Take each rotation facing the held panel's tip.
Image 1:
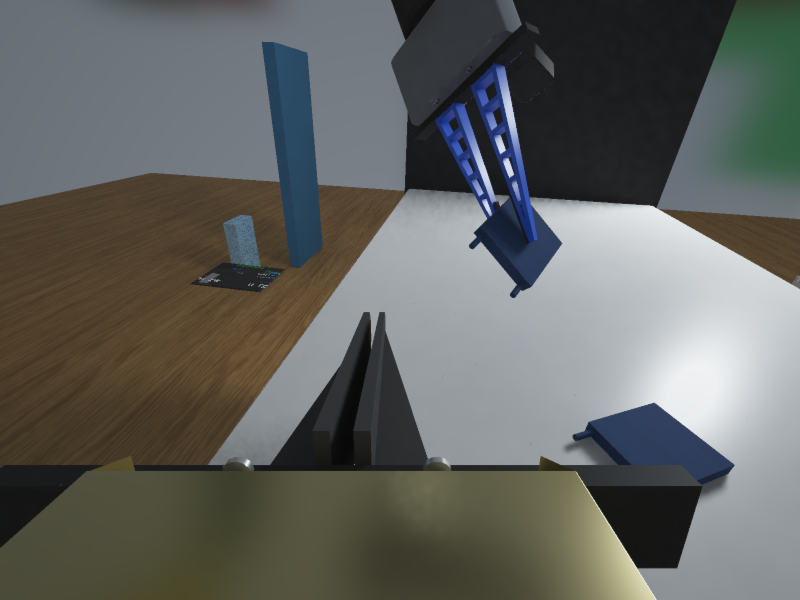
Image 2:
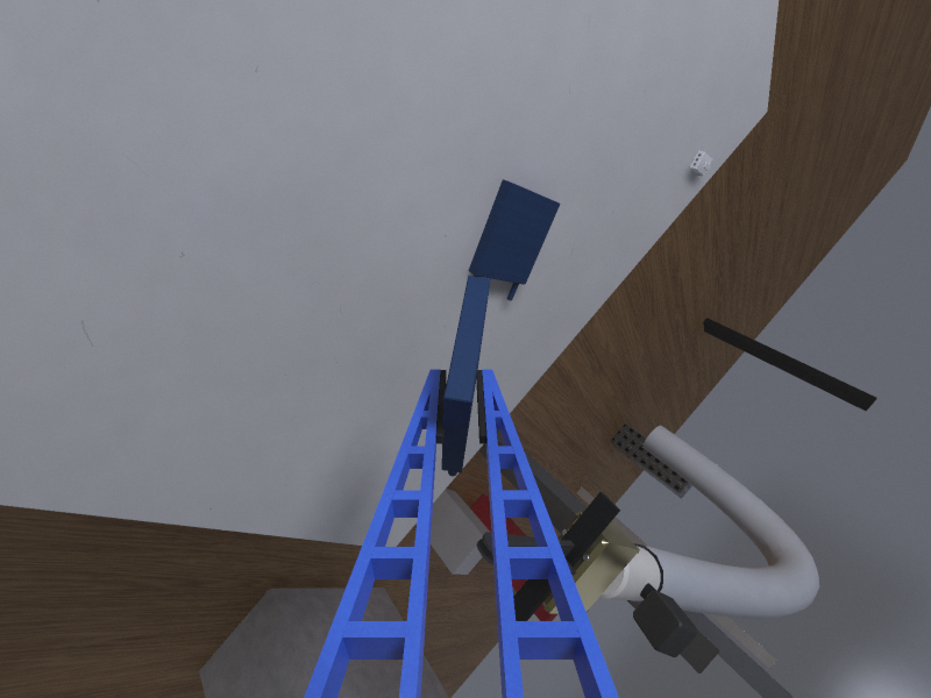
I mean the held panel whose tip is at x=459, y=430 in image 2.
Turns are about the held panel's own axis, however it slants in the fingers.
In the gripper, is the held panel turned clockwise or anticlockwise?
anticlockwise

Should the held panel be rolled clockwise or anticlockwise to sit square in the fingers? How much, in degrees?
clockwise, 9°

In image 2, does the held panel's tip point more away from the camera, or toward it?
away
